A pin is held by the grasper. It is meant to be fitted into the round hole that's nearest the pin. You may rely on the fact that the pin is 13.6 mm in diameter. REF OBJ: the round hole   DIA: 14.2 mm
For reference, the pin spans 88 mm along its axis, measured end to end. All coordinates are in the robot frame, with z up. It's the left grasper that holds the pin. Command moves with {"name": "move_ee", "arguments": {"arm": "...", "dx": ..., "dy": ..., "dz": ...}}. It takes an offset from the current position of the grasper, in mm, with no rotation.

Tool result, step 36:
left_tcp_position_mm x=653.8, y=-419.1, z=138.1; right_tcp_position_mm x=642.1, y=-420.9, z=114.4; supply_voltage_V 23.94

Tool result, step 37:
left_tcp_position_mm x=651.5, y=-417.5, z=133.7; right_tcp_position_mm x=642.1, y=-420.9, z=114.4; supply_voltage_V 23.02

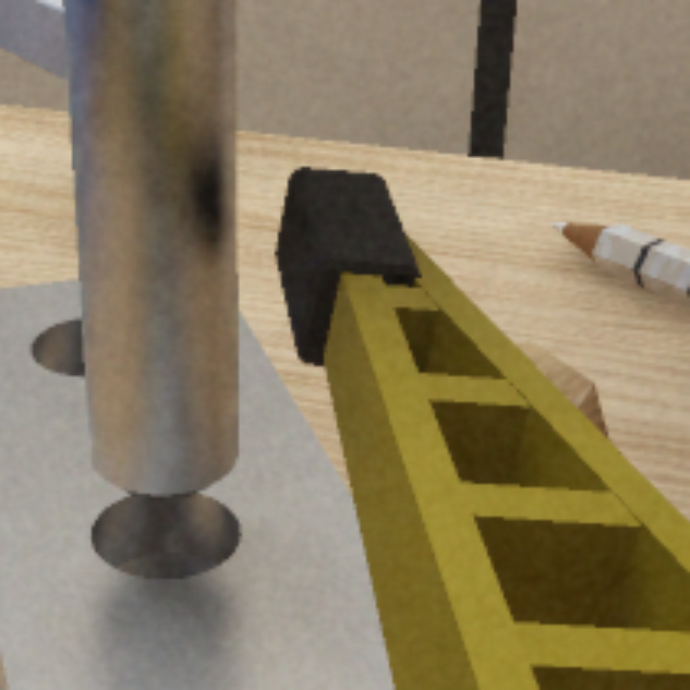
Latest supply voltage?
23.02 V

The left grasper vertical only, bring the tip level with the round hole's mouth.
{"name": "move_ee", "arguments": {"arm": "left", "dx": 0.0, "dy": 0.0, "dz": -7.2}}
